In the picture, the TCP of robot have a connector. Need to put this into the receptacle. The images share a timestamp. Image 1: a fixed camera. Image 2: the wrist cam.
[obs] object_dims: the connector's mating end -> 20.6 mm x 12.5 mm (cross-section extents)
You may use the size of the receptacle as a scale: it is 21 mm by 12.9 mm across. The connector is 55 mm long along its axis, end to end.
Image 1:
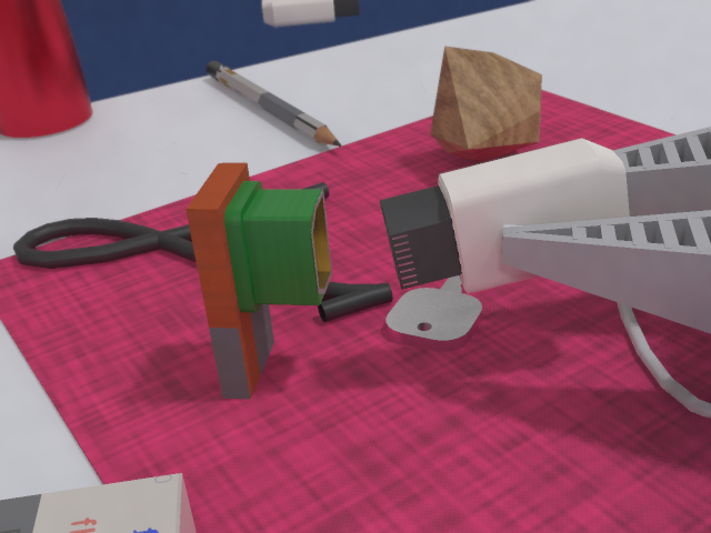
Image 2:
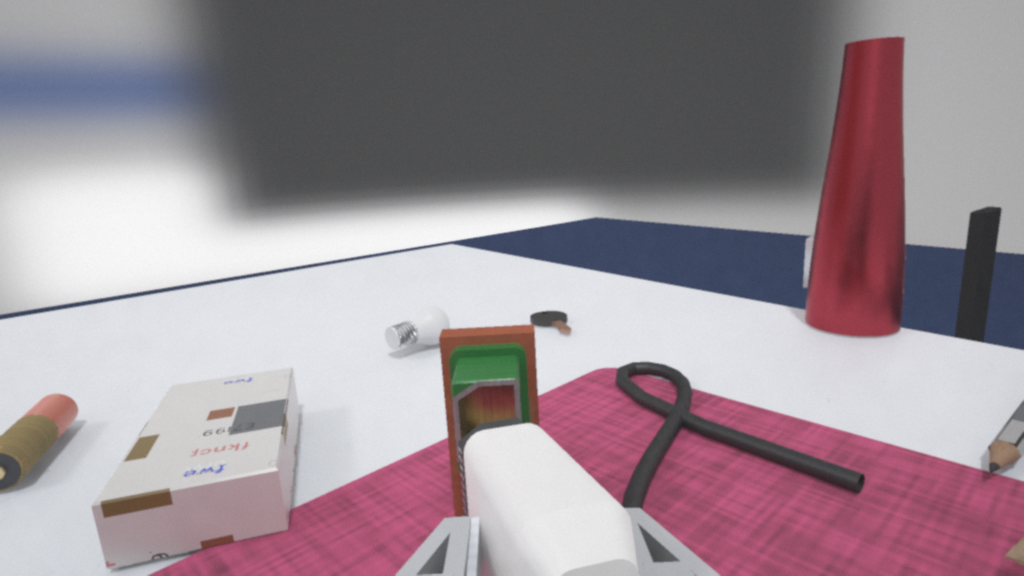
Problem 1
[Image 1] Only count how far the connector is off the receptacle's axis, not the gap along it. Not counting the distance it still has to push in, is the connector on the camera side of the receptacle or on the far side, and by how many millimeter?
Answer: On the far side, 1.5 mm.
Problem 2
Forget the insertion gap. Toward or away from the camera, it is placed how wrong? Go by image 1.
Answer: Too far away from the camera
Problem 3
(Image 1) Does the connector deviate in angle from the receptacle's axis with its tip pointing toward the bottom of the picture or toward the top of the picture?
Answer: down
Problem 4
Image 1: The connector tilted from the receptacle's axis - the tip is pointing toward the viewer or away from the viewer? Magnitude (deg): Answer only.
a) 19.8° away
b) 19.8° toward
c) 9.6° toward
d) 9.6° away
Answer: c
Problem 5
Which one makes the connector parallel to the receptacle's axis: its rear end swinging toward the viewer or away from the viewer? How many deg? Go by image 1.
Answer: 9.6° toward
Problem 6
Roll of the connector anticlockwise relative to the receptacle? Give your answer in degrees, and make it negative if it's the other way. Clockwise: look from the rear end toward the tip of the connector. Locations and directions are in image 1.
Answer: -0.2
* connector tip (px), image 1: (391, 250)
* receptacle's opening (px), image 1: (321, 247)
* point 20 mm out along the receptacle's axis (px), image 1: (406, 248)
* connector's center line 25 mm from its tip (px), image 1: (495, 224)
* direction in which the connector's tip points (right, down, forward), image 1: [-0.97, 0.24, 0.02]
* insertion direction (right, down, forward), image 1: [-0.98, -0.02, 0.18]
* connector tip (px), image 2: (491, 471)
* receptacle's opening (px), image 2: (488, 428)
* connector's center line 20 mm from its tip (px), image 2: (517, 513)
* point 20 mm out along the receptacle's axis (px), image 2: (484, 475)
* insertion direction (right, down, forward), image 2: [0.00, -0.23, 0.97]
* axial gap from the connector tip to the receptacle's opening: 16.5 mm
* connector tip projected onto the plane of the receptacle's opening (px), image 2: (493, 432)
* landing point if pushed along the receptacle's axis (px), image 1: (322, 249)
